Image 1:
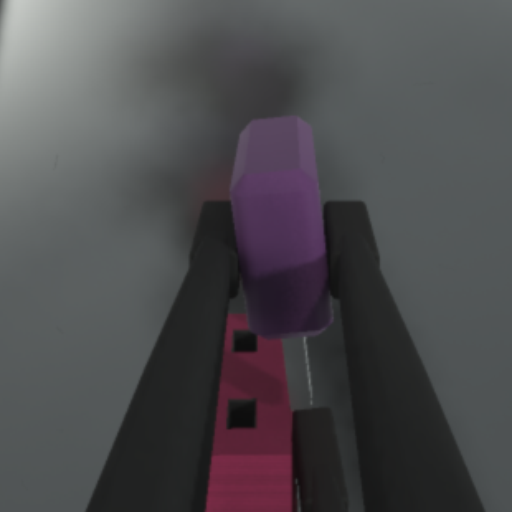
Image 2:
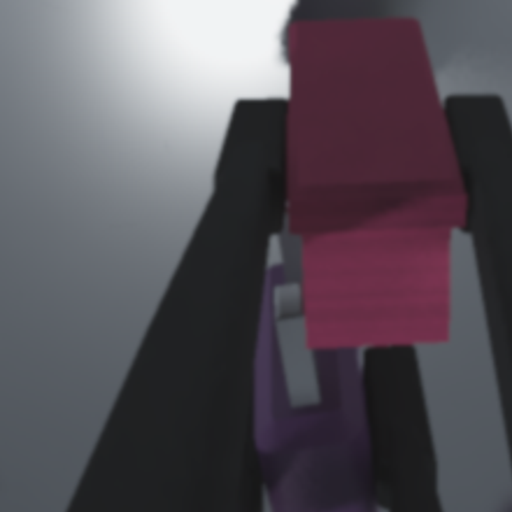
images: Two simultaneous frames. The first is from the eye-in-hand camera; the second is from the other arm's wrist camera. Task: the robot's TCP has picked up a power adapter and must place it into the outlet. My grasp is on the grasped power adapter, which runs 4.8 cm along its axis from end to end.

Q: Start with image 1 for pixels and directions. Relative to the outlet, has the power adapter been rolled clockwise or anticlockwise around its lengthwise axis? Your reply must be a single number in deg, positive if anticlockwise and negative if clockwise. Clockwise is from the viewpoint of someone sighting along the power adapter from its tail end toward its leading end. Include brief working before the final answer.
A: Across its leading end, its midline runs from (290, 363) to (309, 362)
Matched to the outlet, that would run from (290, 363) to (309, 361)
So it's rolled about 1° clockwise
Answer: -1

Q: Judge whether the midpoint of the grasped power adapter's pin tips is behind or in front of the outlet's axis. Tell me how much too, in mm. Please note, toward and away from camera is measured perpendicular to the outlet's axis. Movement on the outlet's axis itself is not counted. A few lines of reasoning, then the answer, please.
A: Image 1: leading end at (299, 362), outlet at (243, 374)
Image 2: leading end at (287, 244), outlet at (366, 234)
Let g be the gap along the axis, d the offset away from image 1's camera, and s the offset to the right in image 1
s ≈ 11.5 mm
In image 1 it looks 1.8 mm out along the axis: 0.8 g + 0.6 d - 0.03 s = 1.8
In image 2 it looks 1.3 mm out along the axis: 0.79 g - 0.62 d + 0.04 s = 1.3
Solving: g = 1.9 mm, d = 1.1 mm
Answer: behind, 1.1 mm

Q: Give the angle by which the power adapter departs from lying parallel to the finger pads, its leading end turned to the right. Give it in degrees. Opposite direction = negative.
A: 6

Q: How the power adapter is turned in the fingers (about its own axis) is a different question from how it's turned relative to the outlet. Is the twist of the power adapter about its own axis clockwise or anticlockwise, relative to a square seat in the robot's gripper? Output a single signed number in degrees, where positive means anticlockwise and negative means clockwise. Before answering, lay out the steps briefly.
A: Across its leading end, its midline runs from (290, 363) to (309, 362)
Square in the fingers, that would run from (290, 363) to (309, 362)
So it's rolled about 0°
Answer: 0

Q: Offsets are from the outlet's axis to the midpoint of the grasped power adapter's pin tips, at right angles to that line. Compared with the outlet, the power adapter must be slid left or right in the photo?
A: Left

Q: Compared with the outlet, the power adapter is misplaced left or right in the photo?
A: Right
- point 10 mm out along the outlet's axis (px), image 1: (242, 330)
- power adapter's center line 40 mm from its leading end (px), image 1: (277, 179)
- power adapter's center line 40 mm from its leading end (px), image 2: (323, 448)
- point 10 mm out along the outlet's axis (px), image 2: (366, 291)
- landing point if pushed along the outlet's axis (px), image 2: (286, 233)
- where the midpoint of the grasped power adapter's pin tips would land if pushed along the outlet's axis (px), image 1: (299, 370)
